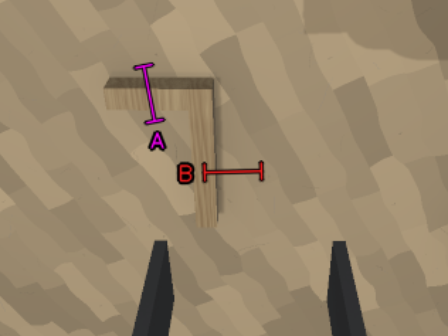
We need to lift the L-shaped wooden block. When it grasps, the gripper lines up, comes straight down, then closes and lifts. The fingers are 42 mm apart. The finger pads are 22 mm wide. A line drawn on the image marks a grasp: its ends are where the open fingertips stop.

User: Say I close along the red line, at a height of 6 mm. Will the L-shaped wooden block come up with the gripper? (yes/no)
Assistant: no
